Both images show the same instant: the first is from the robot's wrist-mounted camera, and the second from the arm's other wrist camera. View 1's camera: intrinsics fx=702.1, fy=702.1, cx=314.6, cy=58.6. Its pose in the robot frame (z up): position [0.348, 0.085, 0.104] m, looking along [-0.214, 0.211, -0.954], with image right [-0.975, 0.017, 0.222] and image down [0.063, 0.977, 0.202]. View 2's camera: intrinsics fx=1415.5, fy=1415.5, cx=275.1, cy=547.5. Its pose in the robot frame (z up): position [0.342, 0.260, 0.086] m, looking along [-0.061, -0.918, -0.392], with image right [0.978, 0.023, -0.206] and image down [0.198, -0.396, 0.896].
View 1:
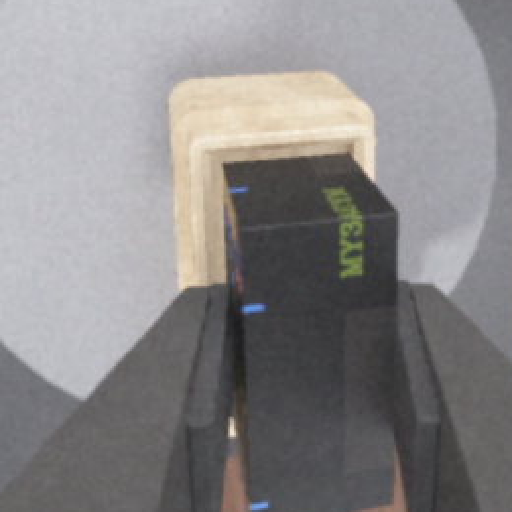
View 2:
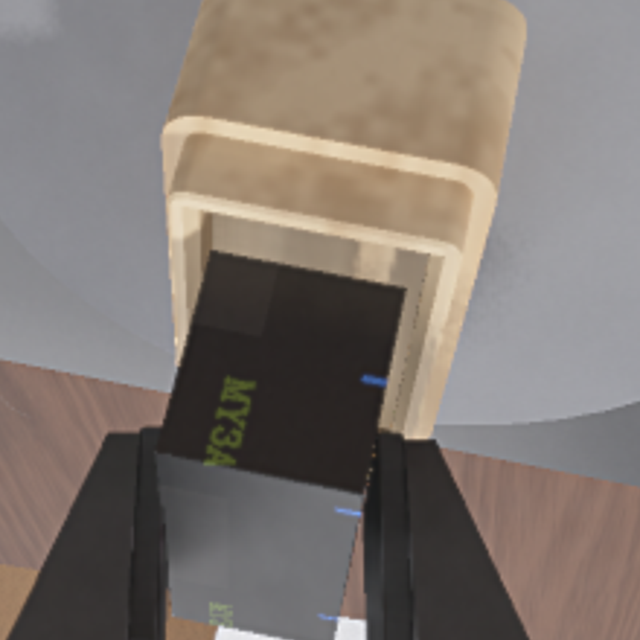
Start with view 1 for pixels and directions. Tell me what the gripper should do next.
It's lined up and straight, so guide it straight in.
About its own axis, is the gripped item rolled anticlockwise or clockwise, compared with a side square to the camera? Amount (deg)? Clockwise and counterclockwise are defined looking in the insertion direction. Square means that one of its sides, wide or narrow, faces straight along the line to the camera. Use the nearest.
Clockwise, 17°
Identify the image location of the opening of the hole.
[288, 287]
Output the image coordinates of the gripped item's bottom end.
[289, 285]
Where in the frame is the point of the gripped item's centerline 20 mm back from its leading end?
[321, 374]
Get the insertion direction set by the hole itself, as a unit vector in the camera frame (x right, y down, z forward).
[-0.22, -0.20, 0.95]
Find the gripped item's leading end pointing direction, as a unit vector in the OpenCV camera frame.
[-0.22, -0.20, 0.95]
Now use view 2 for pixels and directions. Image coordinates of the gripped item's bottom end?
[298, 378]
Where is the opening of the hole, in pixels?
[300, 362]
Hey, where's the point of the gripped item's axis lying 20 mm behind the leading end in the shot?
[256, 559]
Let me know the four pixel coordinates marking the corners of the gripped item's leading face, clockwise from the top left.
[210, 248], [407, 287], [367, 480], [214, 449]
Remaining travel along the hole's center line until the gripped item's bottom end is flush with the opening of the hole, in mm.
1 mm
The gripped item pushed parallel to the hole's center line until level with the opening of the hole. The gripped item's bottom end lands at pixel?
[301, 368]
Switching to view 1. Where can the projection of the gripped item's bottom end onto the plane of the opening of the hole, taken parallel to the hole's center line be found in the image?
[287, 280]
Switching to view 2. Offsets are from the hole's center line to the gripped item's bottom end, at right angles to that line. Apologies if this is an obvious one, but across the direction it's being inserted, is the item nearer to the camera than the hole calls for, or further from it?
further
